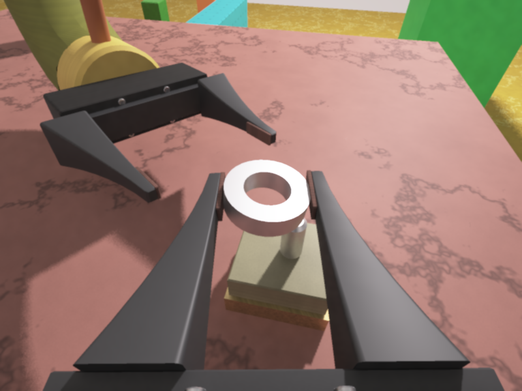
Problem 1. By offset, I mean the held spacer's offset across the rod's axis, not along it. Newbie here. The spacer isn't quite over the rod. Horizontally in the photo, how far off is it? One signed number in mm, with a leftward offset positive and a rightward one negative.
+15.3 mm
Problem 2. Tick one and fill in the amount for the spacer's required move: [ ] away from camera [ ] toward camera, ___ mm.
Away from camera, 9.3 mm
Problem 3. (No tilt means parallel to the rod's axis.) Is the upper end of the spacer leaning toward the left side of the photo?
No
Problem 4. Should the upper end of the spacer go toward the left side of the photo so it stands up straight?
Yes
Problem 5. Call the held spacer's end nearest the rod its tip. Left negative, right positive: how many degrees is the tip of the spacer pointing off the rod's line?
-6°
